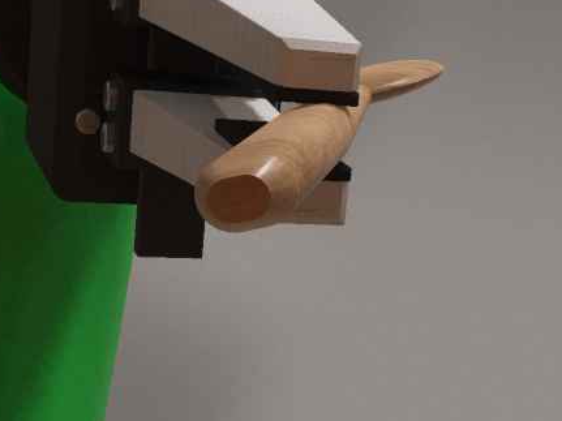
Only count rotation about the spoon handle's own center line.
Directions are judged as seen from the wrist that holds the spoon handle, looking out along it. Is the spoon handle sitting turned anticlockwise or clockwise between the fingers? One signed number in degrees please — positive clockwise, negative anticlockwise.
19
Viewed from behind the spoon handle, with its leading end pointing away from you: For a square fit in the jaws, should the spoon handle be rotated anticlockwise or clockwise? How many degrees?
anticlockwise, 19 deg
